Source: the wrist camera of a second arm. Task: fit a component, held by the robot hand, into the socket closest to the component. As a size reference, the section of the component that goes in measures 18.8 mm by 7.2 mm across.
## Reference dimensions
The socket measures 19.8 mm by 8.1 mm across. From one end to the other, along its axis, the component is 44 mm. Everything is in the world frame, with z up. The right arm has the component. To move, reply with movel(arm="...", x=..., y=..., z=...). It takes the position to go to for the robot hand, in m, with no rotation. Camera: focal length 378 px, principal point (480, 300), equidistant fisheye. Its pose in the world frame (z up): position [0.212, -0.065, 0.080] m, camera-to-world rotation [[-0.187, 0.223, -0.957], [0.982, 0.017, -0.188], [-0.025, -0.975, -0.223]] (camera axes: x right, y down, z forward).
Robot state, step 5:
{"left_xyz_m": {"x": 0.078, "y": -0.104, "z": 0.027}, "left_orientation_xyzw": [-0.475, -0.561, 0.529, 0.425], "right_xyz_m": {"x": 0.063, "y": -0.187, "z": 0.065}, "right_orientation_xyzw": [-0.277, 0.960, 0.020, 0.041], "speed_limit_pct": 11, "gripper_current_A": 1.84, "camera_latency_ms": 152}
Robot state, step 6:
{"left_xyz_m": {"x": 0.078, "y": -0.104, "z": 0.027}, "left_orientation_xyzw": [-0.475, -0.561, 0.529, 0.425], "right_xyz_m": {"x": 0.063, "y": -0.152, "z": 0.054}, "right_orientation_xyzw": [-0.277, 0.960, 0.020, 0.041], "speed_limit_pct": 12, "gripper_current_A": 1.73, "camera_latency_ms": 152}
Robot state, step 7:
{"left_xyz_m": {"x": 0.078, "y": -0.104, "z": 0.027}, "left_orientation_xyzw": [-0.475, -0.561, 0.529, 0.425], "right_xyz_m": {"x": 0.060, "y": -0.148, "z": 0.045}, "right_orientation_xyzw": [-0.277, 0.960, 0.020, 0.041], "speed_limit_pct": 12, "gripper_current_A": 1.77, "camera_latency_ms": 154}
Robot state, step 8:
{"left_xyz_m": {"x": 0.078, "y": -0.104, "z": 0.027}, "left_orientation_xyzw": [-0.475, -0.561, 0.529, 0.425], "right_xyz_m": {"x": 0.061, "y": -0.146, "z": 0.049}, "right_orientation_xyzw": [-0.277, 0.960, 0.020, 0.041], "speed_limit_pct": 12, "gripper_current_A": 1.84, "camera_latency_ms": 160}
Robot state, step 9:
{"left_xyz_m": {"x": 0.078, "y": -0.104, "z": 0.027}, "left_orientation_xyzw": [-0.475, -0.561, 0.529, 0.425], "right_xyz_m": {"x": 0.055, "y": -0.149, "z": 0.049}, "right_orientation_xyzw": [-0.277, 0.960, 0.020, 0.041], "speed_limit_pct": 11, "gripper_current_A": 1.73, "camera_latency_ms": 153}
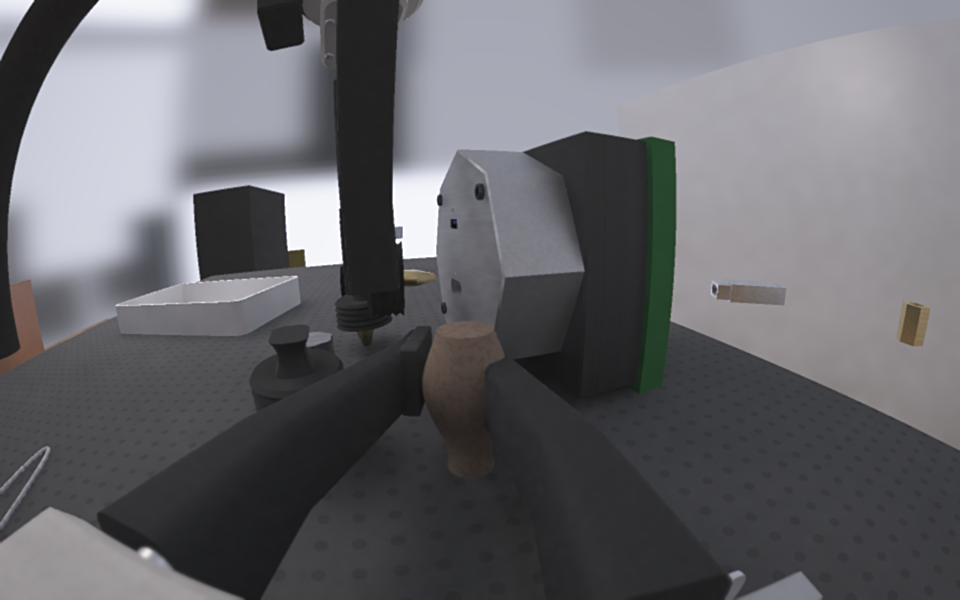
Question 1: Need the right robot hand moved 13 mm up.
movel(arm="right", x=0.055, y=-0.149, z=0.062)
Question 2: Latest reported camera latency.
153 ms
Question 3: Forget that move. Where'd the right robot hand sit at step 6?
{"x": 0.063, "y": -0.152, "z": 0.054}
